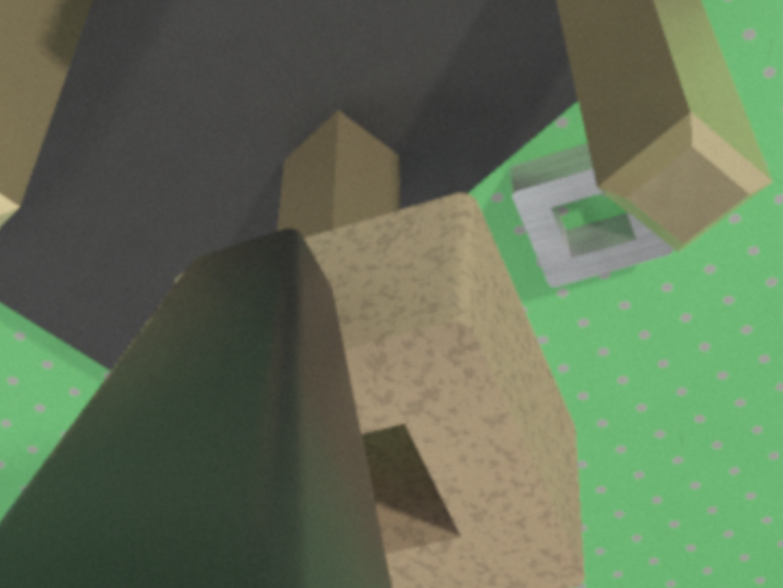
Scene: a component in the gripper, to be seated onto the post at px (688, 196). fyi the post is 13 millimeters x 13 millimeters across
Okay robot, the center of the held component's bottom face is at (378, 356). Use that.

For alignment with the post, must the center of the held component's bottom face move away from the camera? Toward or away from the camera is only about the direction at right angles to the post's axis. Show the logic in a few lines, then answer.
Leading end at (378, 356), post at (688, 196)
Gap along the axis ≈ 14.5 mm
Pushed straight on, it lands at (378, 262)
Its miss has a component of 25.8 px away from the camera
Scale that way ≈ 7.43 px/mm
Offset = 25.8 / 7.43 = 3.5 mm
Answer: No
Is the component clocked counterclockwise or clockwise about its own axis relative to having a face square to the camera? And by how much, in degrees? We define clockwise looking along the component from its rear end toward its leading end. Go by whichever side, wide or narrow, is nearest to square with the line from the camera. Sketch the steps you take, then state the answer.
Across its leading end, its midline runs from (236, 394) to (528, 317)
Square to the camera, that would run from (221, 336) to (535, 377)
So it's rolled about 28° counterclockwise
Answer: Counterclockwise, 28°
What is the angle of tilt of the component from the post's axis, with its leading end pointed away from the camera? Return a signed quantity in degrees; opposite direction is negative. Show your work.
Leading end at (378, 356)
10 mm back along its center line: (369, 426)
If it were straight, that would be at (377, 432)
The difference has a component of 6.2 px toward the camera
At about 7.79 px/mm, that's 6.2 / 7.79 = 0.8 mm
Its rear end leans asin(0.8 / 10) = 5° that way, so its leading end points away from the camera
Answer: 5
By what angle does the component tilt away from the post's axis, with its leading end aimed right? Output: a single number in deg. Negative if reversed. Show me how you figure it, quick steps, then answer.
Leading end at (378, 356)
10 mm back along its center line: (369, 426)
If it were straight, that would be at (377, 432)
The difference has a component of 7.1 px left
At about 10.69 px/mm, that's 7.1 / 10.69 = 0.7 mm
Its rear end leans asin(0.7 / 10) = 4° that way, so its leading end points right
Answer: 4
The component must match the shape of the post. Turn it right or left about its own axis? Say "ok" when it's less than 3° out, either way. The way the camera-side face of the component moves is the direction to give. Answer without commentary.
Left
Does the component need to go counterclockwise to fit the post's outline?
Yes
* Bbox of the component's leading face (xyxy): [169, 187, 579, 502]
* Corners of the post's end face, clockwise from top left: (626, 198), (692, 146), (749, 194), (683, 244)
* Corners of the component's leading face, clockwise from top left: (169, 275), (471, 187), (579, 435), (297, 502)
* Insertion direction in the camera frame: [0.02, -0.53, 0.84]
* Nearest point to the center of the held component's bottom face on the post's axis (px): (716, 288)
